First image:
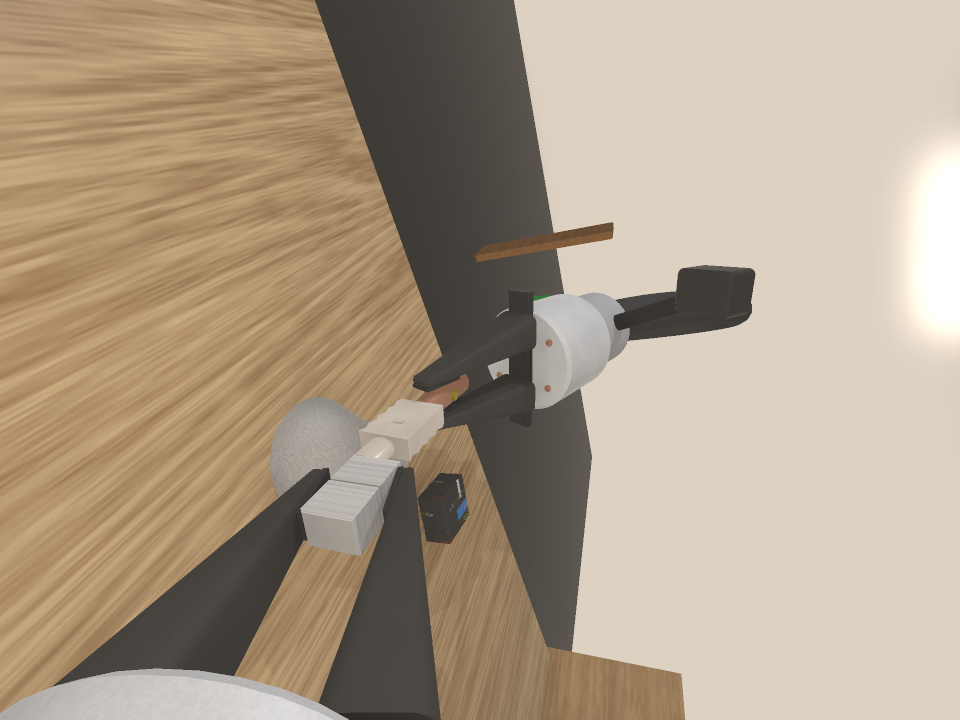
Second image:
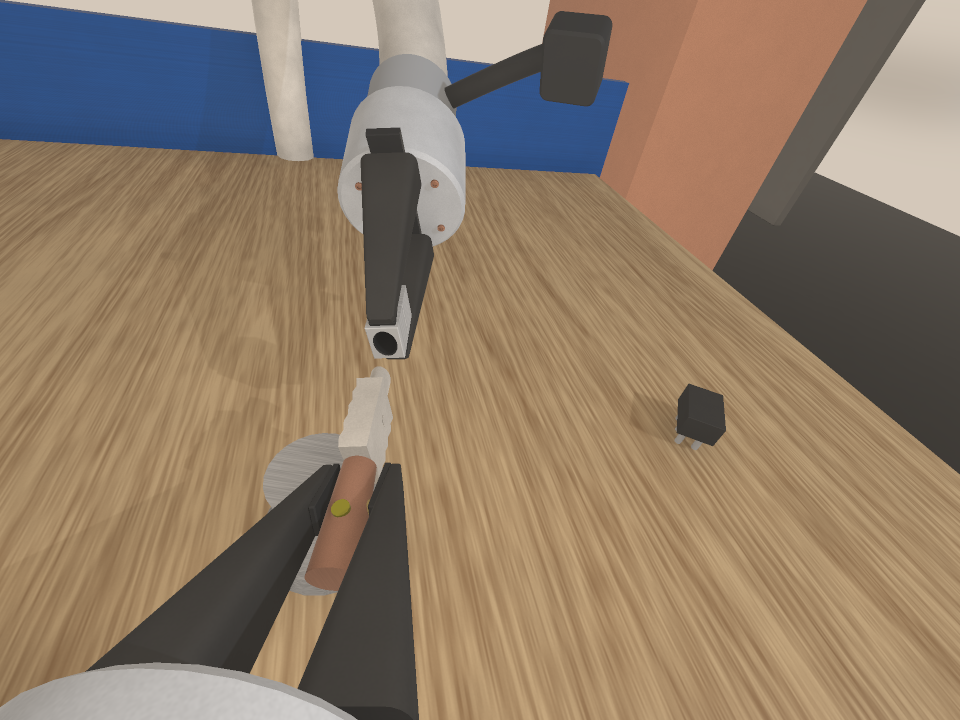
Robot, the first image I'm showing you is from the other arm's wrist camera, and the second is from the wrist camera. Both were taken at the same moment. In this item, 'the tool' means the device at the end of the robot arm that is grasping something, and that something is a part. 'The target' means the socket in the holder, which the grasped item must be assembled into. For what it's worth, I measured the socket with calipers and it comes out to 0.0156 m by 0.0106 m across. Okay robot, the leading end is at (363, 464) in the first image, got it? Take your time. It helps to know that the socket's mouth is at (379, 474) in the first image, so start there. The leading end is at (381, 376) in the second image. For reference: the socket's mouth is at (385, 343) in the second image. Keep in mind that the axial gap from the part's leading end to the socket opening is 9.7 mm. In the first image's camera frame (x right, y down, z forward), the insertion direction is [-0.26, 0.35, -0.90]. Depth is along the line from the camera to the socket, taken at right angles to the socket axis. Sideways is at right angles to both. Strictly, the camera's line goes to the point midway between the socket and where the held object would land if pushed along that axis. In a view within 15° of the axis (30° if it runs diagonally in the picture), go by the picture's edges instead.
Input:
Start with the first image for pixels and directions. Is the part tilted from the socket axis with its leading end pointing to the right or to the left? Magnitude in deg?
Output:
Left, 4°
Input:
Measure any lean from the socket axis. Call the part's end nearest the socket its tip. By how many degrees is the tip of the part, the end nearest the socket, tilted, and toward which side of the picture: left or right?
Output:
4° to the left
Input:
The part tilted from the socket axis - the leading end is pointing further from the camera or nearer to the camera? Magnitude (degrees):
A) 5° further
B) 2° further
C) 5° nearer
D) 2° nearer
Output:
A
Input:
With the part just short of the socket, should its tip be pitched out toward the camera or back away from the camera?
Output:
Out toward the camera
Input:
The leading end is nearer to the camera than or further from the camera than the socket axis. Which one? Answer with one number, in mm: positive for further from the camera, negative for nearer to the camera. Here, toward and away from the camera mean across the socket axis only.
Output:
11
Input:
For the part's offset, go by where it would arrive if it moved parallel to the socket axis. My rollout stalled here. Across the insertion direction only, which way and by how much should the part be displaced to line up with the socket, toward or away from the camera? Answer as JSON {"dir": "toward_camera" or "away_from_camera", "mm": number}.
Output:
{"dir": "toward_camera", "mm": 11}
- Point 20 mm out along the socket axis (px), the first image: (400, 448)
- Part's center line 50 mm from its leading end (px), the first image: (419, 414)
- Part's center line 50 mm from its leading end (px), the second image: (361, 457)
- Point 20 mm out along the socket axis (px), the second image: (379, 373)
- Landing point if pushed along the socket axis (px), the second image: (384, 362)
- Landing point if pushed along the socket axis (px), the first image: (351, 476)
